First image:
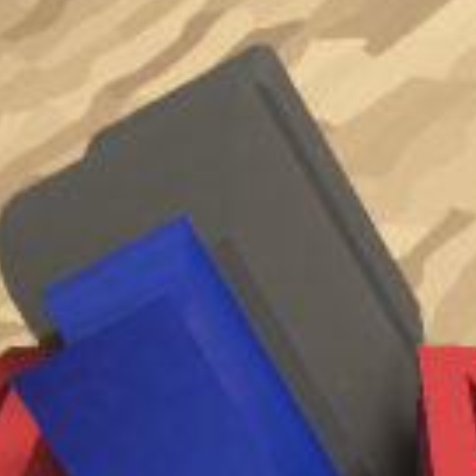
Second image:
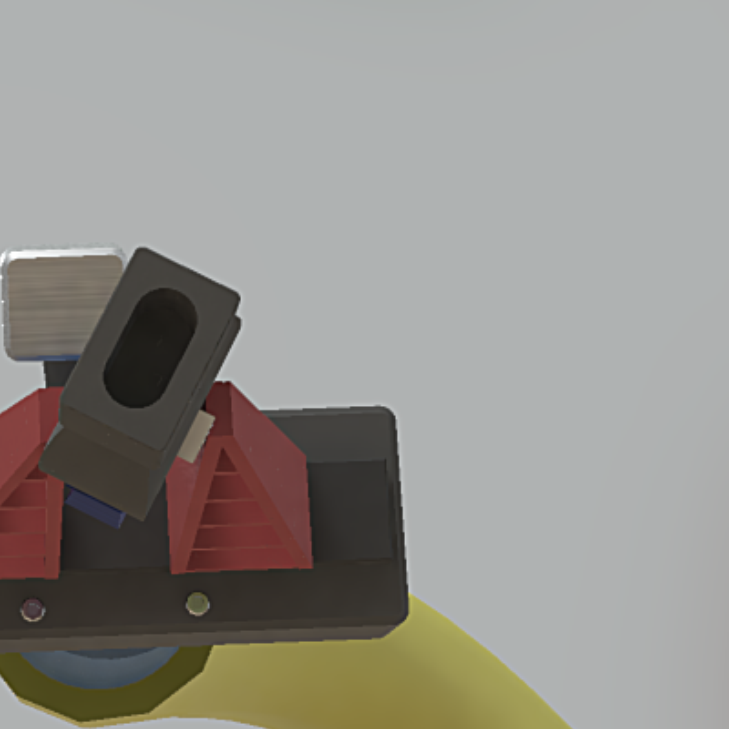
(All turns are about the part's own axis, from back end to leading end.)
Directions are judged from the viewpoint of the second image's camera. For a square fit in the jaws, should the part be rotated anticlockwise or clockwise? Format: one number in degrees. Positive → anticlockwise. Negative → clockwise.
29
